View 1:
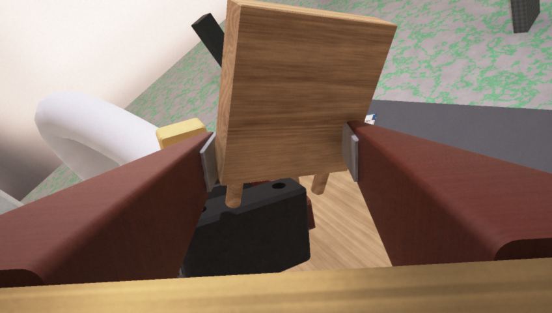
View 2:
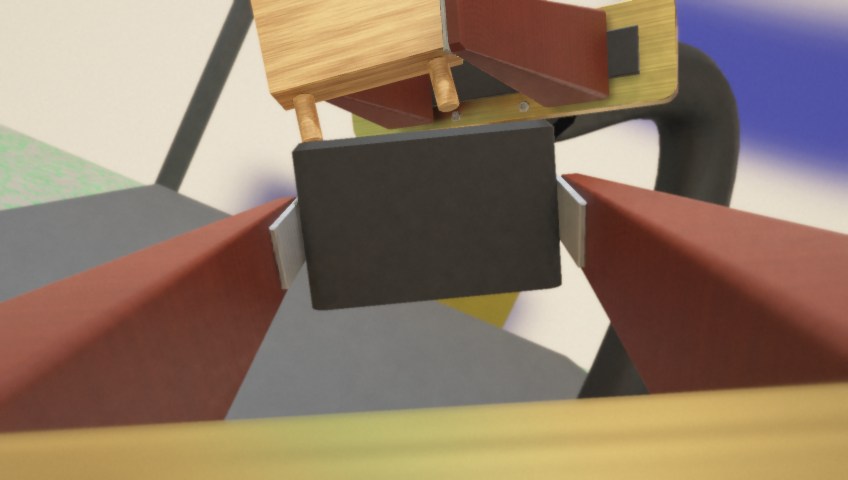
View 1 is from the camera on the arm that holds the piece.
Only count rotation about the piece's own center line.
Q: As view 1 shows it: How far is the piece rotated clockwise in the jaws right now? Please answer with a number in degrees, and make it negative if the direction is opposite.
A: -24.4
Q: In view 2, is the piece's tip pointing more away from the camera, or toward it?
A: toward
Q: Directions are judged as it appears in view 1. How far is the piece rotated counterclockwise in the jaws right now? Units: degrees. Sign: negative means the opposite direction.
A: +24.4
